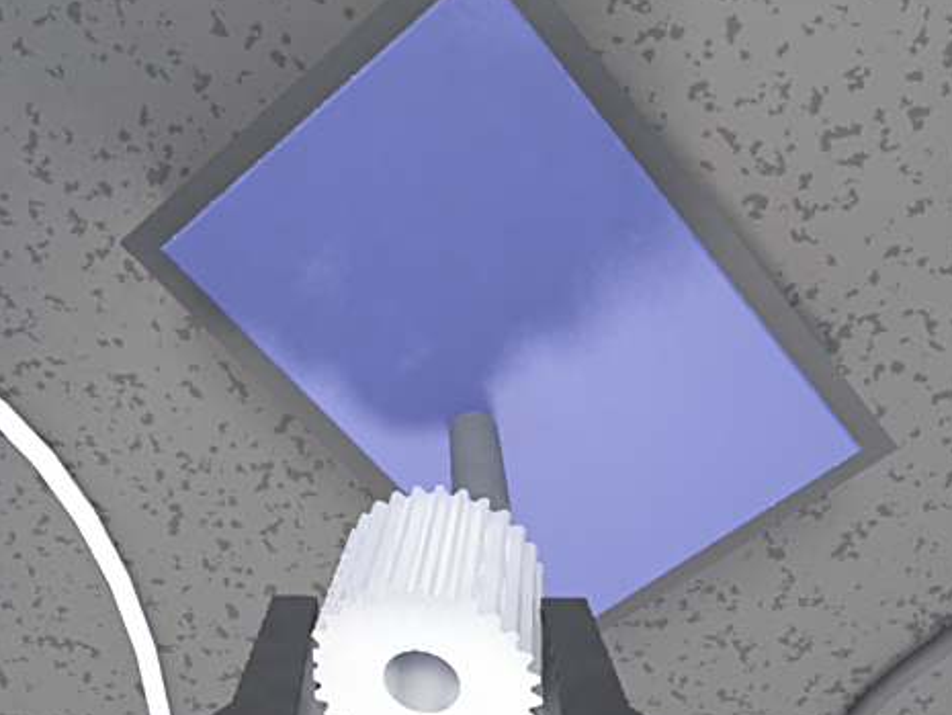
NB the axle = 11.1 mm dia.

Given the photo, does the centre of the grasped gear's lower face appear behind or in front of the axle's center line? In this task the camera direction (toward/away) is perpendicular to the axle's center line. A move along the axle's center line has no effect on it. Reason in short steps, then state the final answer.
Leading end at (442, 571), axle at (482, 518)
Gap along the axis ≈ 15.1 mm
Pushed straight on, it lands at (441, 515)
Its miss has a component of 5.5 px toward the viewer
Scale that way ≈ 4.48 px/mm
Offset = 5.5 / 4.48 = 1.2 mm
So: in front
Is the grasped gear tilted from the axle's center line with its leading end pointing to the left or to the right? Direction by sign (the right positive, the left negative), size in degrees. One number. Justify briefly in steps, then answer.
Leading end at (442, 571)
20 mm back along its center line: (424, 665)
If it were straight, that would be at (445, 668)
The difference has a component of 20.7 px to the left
At about 6.84 px/mm, that's 20.7 / 6.84 = 3.0 mm
Its rear end leans asin(3.0 / 20) = 9° that way, so its leading end points to the right
So: 9
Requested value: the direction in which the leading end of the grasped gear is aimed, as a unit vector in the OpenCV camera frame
[0.18, -0.30, 0.94]
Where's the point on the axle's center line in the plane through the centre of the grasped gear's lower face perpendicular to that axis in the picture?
(488, 575)
